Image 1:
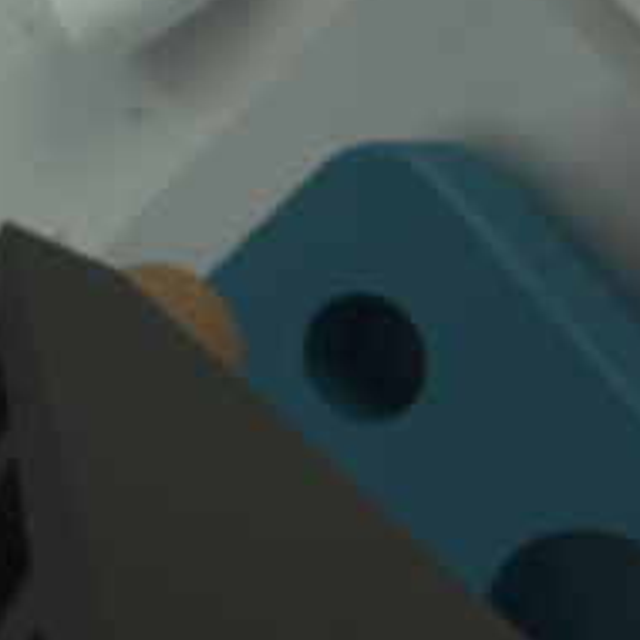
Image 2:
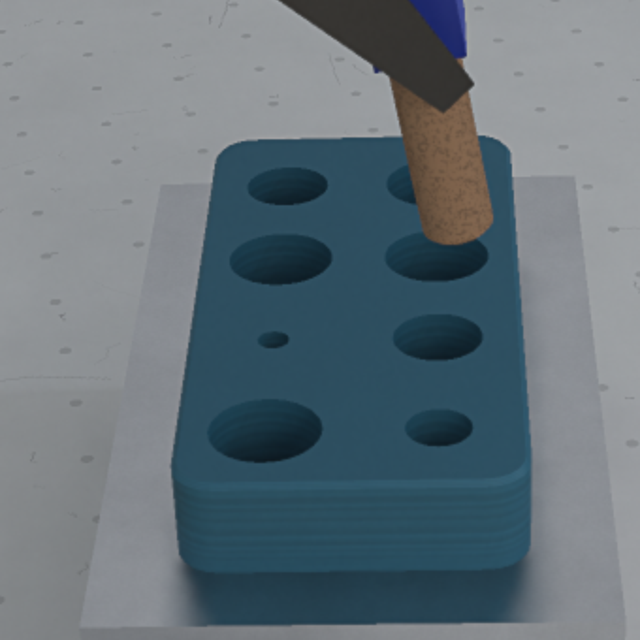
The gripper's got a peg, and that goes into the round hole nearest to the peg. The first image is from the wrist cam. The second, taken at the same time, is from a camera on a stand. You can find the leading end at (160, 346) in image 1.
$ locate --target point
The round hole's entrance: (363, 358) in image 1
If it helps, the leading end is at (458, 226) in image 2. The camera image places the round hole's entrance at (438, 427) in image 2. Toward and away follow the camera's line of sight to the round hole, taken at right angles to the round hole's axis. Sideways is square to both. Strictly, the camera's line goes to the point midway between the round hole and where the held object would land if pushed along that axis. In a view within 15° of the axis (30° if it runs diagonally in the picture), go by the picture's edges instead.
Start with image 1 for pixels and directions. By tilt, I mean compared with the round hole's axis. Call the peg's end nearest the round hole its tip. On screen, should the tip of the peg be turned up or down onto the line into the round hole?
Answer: down
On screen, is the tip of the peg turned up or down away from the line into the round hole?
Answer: up
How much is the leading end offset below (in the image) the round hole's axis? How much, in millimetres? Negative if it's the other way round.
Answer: -8.3
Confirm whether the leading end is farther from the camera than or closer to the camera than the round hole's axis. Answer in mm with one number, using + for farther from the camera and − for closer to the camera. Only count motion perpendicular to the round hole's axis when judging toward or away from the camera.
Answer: -5.3
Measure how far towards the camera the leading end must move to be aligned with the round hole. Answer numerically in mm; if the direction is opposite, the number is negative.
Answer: -5.3
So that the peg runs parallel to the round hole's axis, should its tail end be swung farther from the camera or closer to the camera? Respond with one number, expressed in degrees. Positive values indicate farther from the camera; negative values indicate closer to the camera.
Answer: 8.5
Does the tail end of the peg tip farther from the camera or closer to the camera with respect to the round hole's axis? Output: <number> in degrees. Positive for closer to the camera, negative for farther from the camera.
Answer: 8.5
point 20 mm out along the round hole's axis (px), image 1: (309, 377)
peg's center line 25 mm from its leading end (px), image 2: (441, 143)
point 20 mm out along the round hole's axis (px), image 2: (438, 364)
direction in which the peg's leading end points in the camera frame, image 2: [0.21, 0.74, 0.64]
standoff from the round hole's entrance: 65.9 mm
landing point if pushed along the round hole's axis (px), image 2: (460, 443)
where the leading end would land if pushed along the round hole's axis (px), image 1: (376, 291)
